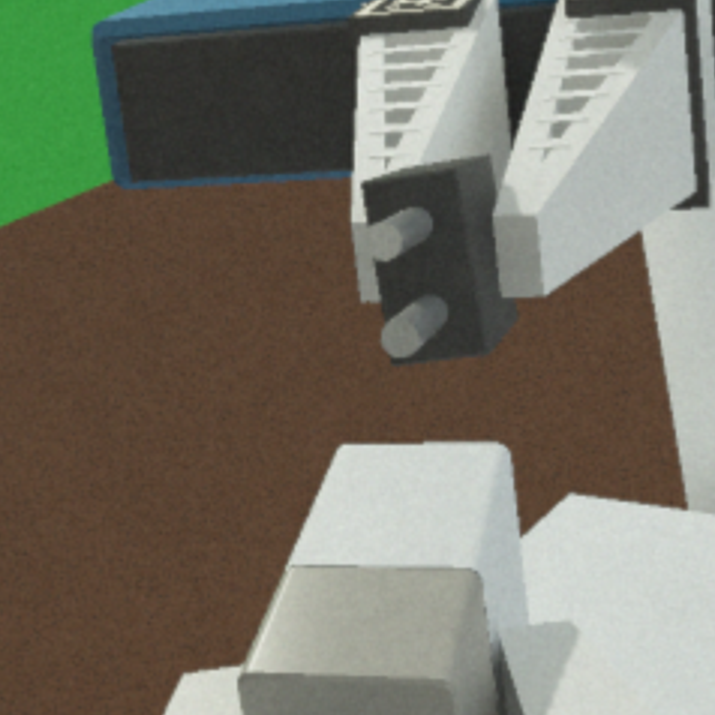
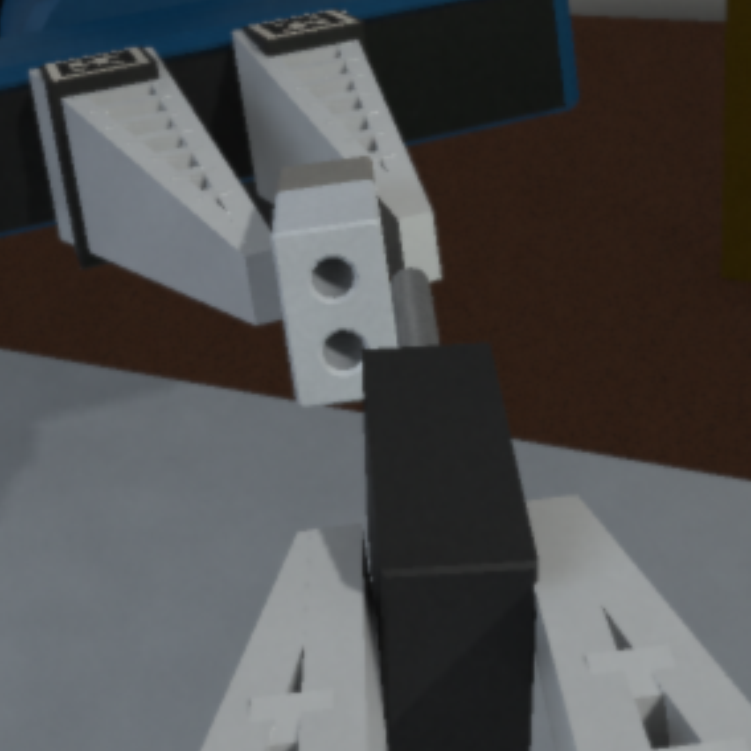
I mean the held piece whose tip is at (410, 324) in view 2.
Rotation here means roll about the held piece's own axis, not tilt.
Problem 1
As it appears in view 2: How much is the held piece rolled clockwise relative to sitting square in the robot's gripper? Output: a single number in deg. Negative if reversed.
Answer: 6
